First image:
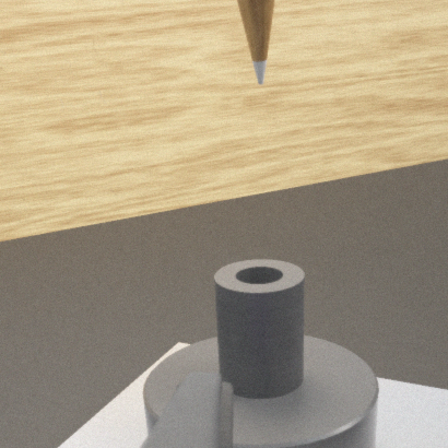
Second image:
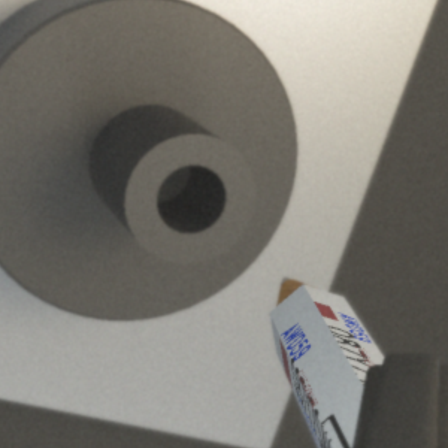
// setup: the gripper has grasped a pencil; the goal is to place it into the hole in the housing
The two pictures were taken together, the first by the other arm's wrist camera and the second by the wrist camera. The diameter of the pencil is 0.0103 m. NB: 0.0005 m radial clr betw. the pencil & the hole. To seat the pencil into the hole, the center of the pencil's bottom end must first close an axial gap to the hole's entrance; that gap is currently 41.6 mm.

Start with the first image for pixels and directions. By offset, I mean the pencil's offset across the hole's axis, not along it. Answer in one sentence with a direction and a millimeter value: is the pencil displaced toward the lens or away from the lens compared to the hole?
It is displaced 1.1 mm away from the lens.

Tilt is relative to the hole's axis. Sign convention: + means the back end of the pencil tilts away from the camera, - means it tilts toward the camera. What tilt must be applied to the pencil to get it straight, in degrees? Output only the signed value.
+11

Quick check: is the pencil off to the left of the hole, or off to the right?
It's off to the right.

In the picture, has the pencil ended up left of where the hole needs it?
No

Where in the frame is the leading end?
[260, 83]

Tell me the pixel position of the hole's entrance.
[259, 275]

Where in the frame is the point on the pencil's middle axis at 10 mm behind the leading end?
[258, 32]

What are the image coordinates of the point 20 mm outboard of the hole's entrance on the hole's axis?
[257, 189]

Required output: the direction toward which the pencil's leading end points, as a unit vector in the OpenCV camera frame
[0.08, 0.74, 0.67]

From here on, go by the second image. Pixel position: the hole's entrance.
[191, 199]

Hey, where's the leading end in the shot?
[285, 280]

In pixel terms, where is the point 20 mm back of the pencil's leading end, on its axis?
[310, 326]

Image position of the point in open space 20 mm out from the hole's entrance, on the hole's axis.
[229, 231]

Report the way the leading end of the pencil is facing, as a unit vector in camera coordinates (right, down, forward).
[-0.27, -0.19, 0.94]

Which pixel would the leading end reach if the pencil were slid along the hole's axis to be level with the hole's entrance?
[199, 205]

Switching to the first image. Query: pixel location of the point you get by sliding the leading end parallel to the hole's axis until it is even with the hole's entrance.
[264, 273]
